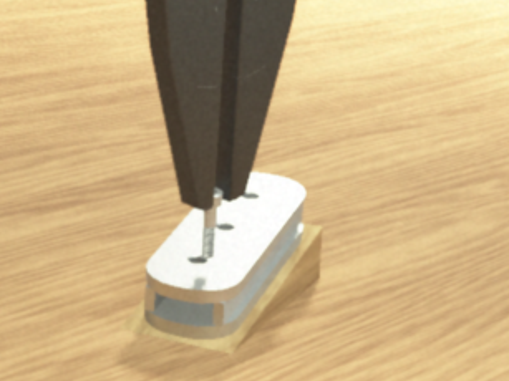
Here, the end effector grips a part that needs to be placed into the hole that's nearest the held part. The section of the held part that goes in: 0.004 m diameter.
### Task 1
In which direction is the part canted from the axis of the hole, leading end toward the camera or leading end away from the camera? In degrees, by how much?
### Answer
0°
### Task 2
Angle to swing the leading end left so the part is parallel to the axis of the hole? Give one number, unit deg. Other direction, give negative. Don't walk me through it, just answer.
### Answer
0
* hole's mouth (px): [197, 259]
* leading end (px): [207, 255]
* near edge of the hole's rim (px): [197, 263]
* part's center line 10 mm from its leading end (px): [209, 223]
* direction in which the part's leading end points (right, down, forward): [-0.01, 0.95, 0.31]
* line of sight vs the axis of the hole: 64°
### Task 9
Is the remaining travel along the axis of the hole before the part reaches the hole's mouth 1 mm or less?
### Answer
no
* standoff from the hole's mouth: 2.6 mm
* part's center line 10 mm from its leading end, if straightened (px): [209, 223]
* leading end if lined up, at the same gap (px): [197, 251]
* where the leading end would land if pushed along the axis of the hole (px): [207, 264]
